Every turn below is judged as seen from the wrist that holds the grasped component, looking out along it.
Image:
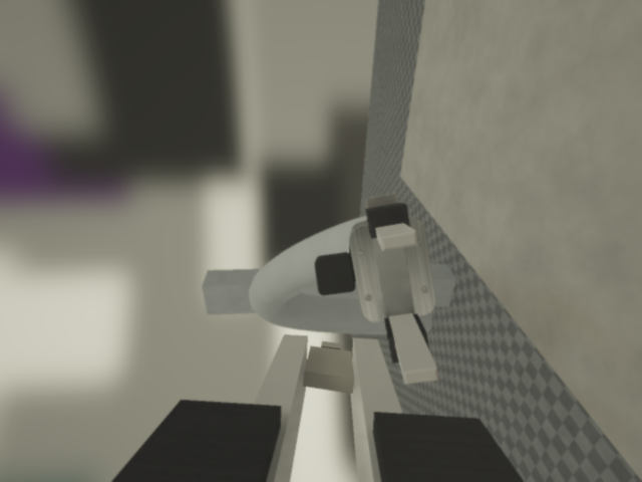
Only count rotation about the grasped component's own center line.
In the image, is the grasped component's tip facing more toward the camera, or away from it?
Away
